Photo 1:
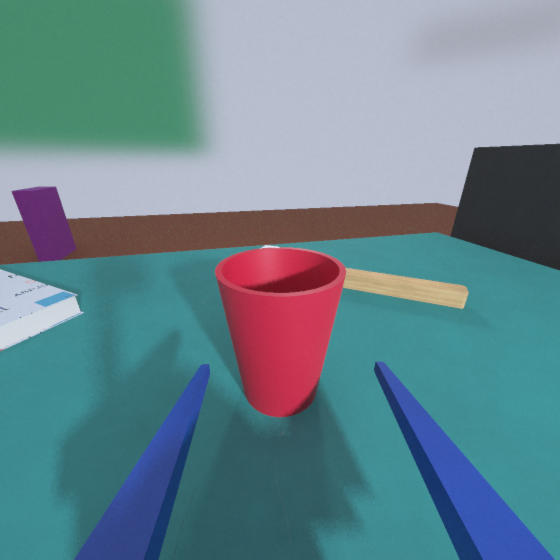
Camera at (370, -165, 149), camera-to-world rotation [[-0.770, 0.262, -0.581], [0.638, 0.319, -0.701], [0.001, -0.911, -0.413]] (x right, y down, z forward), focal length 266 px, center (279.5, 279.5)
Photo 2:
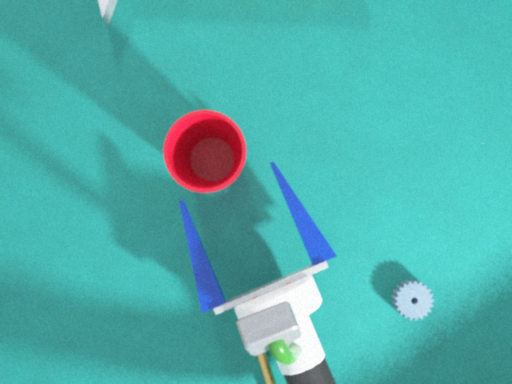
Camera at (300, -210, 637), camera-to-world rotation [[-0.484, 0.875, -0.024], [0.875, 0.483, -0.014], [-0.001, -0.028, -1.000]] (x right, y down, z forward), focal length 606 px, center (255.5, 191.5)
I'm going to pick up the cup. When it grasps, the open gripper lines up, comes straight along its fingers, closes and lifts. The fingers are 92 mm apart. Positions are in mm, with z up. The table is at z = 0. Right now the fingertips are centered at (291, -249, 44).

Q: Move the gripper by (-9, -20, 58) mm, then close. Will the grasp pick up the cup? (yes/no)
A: no

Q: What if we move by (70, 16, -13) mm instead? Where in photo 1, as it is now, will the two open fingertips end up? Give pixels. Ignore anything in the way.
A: (60, 502) and (303, 495)

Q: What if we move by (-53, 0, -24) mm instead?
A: (282, 360) and (411, 358)
